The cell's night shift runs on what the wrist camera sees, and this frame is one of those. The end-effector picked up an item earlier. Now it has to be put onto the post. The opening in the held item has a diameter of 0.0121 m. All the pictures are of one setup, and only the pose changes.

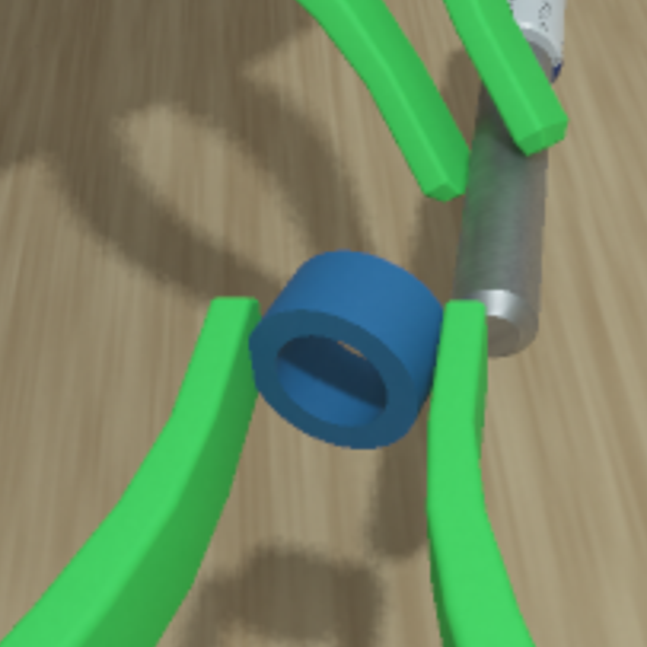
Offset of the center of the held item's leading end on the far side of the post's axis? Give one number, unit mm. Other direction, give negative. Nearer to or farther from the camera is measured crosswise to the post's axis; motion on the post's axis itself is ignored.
-4
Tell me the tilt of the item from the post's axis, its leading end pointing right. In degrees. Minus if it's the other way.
16
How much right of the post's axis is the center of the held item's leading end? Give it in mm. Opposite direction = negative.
-13
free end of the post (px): (491, 336)

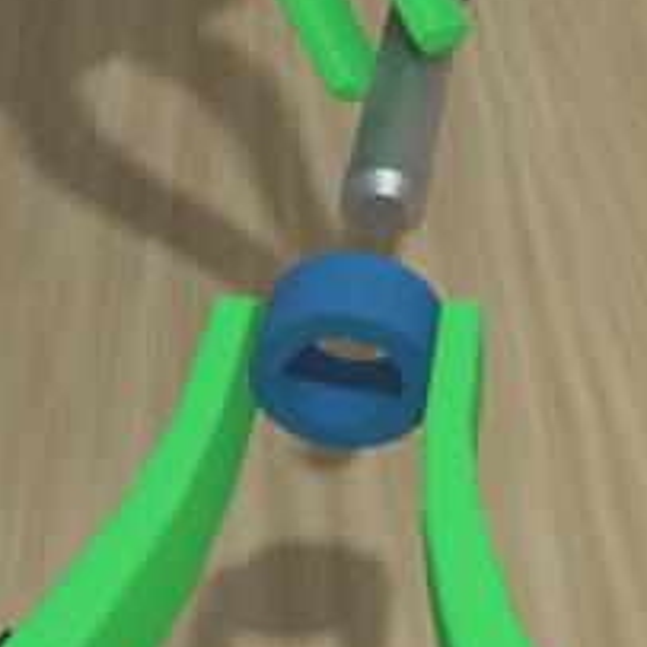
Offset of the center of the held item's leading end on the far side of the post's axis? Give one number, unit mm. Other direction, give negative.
0
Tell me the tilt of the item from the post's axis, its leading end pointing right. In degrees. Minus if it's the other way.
0
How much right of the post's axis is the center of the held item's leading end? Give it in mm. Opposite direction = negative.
0
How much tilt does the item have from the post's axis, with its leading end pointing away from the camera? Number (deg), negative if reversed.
0
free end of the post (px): (380, 214)

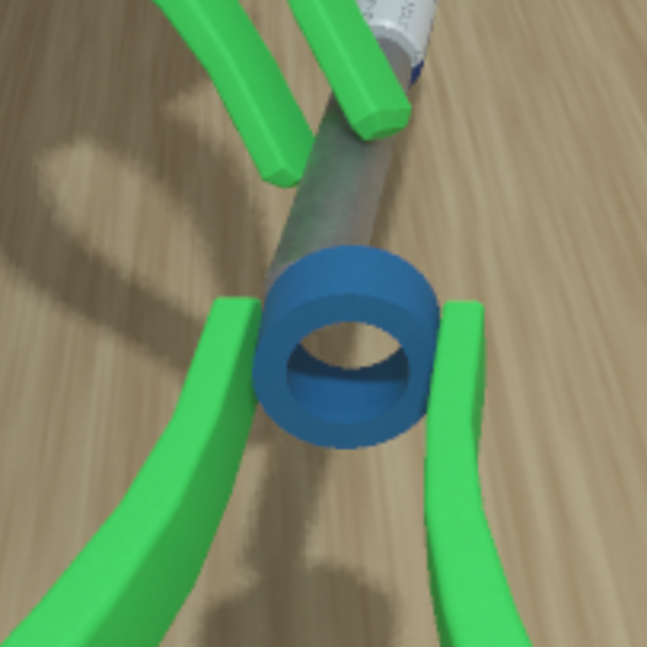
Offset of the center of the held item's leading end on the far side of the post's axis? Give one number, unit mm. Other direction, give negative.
-5
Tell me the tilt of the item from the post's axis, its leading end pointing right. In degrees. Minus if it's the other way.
-5
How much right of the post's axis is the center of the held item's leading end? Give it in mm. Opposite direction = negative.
5
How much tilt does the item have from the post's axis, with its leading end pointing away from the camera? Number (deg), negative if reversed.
7
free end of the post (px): (305, 308)

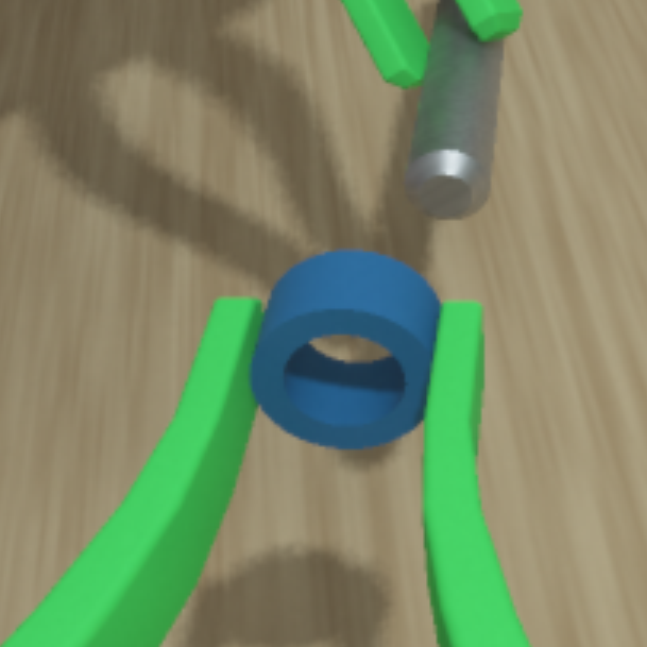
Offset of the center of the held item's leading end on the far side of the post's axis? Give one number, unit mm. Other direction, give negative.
4
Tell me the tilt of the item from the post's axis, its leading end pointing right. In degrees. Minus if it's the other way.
-1
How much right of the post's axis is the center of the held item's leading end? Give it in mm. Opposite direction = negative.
-7
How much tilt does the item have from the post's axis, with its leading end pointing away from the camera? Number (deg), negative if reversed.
2
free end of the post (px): (445, 196)

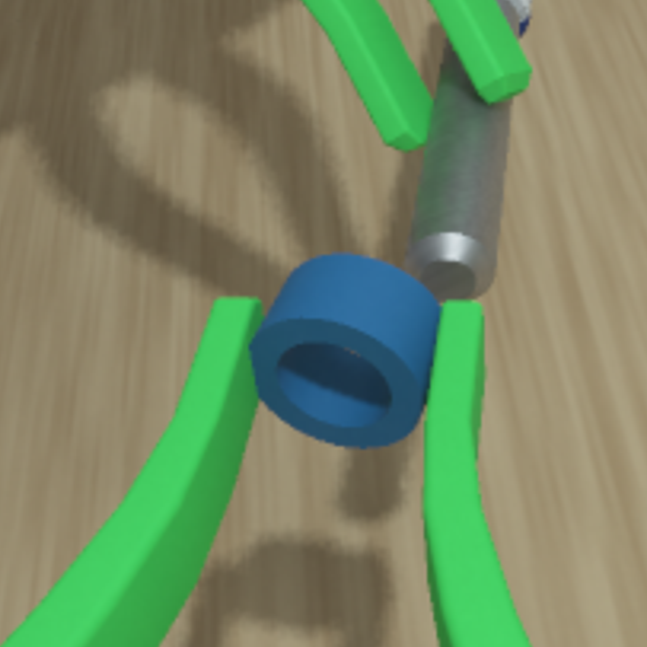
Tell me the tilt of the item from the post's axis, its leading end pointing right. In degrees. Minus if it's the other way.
11
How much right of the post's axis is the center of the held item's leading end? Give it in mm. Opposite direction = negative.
-8
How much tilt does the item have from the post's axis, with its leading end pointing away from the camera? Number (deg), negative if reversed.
-5
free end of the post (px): (448, 280)

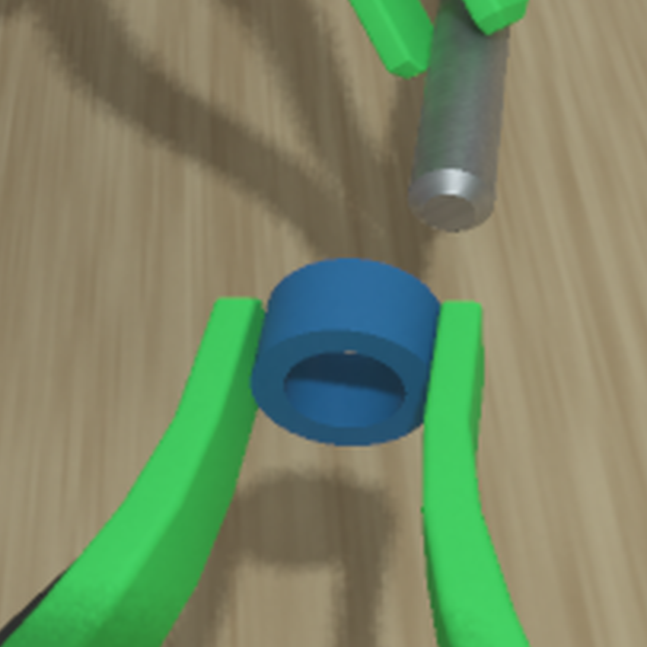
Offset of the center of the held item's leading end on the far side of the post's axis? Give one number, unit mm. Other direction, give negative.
0
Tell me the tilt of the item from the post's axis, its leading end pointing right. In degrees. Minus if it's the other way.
-1
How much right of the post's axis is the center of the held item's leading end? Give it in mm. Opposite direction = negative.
-8
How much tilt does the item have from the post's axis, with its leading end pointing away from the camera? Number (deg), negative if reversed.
0
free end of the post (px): (449, 213)
